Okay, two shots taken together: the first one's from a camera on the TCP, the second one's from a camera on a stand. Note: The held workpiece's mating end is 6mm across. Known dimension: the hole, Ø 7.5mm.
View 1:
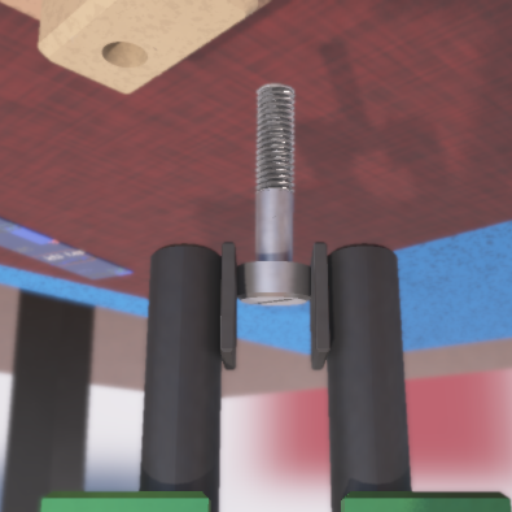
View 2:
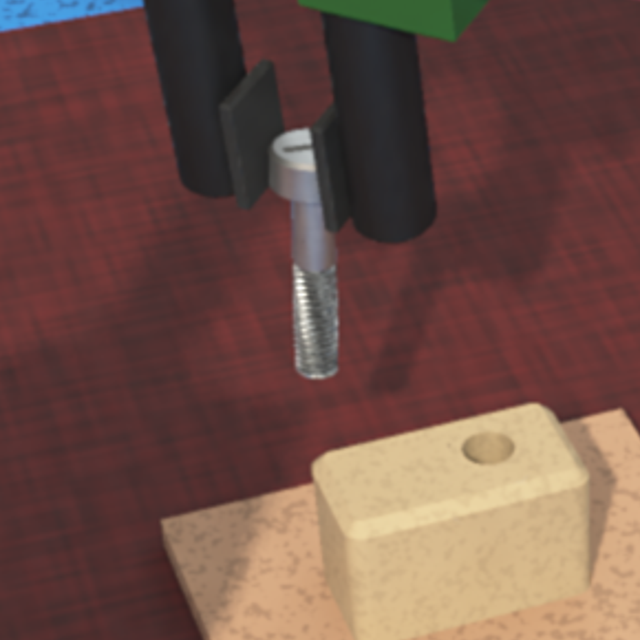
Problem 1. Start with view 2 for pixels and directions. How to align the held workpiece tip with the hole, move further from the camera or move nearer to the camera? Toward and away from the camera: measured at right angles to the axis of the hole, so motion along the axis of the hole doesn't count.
nearer
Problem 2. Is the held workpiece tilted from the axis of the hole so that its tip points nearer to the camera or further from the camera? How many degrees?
nearer, 6 deg
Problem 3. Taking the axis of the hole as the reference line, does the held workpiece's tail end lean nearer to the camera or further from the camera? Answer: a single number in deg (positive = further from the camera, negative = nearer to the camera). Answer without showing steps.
6
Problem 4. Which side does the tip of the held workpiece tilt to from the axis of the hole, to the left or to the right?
left
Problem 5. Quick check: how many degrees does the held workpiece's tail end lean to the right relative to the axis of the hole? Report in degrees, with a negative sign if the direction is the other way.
4
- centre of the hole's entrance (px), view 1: [124, 55]
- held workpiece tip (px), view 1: [276, 90]
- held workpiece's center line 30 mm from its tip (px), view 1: [273, 278]
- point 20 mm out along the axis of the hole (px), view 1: [118, 168]
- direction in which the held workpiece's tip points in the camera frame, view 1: [0.01, -0.99, 0.11]
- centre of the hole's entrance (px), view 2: [488, 448]
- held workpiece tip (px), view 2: [317, 368]
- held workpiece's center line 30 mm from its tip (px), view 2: [312, 170]
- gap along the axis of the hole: 8.1 mm
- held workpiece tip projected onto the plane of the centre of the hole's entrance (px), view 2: [322, 415]
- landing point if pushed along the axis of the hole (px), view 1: [276, 45]
